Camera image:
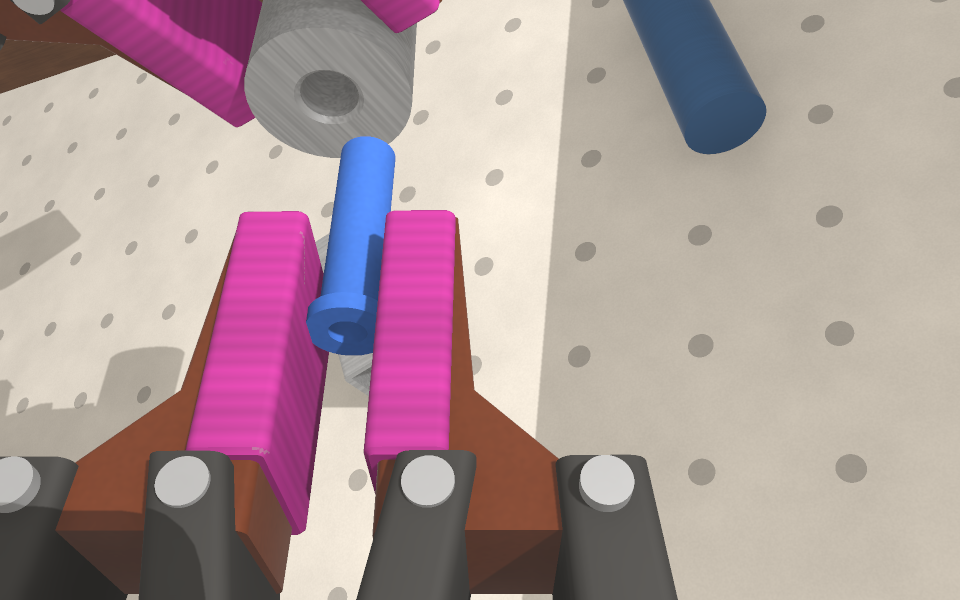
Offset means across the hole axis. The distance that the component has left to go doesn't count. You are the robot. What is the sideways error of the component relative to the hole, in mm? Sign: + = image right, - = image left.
+6.0 mm
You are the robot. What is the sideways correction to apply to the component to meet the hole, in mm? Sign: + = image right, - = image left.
-6.0 mm
